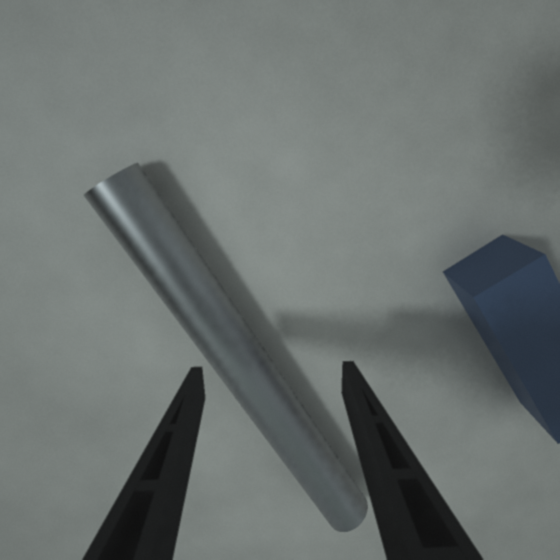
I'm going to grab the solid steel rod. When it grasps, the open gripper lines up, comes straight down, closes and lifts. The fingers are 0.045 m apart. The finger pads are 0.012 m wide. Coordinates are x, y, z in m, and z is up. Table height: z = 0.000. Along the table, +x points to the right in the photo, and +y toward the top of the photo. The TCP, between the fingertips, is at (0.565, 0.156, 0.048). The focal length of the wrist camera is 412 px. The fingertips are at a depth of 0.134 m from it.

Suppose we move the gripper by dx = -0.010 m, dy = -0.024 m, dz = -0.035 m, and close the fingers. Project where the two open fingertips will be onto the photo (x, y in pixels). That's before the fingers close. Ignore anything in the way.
(196, 381) and (302, 377)

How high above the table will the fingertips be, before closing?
0.013 m

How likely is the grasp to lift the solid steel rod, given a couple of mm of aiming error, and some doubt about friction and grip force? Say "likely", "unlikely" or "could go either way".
unlikely

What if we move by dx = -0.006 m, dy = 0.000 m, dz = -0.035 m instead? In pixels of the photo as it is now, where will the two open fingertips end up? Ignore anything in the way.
(201, 331) and (312, 327)

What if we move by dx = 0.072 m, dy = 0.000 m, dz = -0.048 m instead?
(382, 315) and (483, 311)

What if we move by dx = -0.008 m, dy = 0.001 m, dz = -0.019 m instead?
(188, 351) and (311, 347)

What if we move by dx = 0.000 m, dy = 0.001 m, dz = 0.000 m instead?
(203, 381) and (341, 375)

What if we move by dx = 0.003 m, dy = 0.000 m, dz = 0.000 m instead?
(214, 382) and (352, 376)

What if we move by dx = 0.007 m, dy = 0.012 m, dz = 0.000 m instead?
(224, 348) and (366, 343)

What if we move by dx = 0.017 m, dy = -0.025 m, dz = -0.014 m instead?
(259, 415) and (376, 410)
